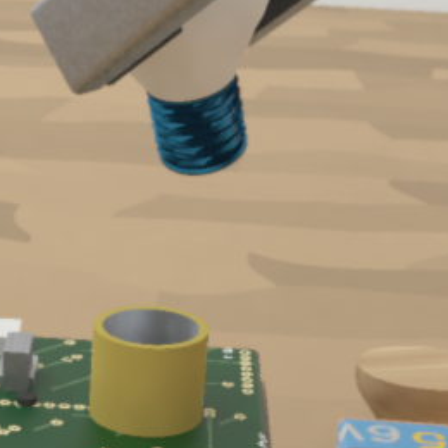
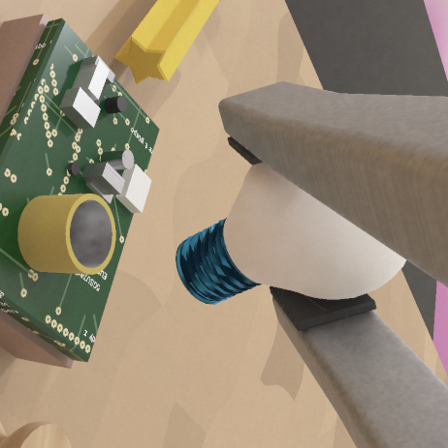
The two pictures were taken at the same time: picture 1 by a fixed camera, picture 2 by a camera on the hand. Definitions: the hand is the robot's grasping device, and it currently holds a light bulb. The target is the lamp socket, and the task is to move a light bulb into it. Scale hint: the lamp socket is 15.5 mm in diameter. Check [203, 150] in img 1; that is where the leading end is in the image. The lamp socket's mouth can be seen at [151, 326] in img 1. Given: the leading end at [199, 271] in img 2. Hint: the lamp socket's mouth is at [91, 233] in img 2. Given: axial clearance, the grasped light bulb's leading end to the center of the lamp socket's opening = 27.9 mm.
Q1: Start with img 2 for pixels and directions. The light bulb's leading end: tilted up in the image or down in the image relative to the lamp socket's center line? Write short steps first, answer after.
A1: Leading end at [199, 271]
30 mm back along its center line: [319, 215]
If it were straight, that would be at [351, 278]
The difference has a component of 62.0 px up in the image
At about 5.93 px/mm, that's 62.0 / 5.93 = 10.5 mm
Its tail end leans asin(10.5 / 30) = 20° that way, so its leading end points down in the image
=> Down
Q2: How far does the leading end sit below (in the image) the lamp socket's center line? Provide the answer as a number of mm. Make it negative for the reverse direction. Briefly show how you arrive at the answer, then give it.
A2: Leading end at [199, 271], lamp socket at [91, 233]
Gap along the axis ≈ 27.9 mm
Pushed straight in, it lands at [92, 266]
Its miss has a component of 32.4 px down in the image
Scale that way ≈ 4.48 px/mm
Offset = 32.4 / 4.48 = 7.2 mm
=> 7.2
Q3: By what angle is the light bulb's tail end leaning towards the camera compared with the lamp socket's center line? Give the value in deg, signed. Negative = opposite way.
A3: 12
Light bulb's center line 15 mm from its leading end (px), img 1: [188, 67]
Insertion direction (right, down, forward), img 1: [-0.02, 0.90, 0.44]
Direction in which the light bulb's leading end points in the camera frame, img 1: [0.23, 0.69, 0.69]
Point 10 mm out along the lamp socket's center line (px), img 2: [126, 233]
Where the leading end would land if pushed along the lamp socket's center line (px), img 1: [190, 320]
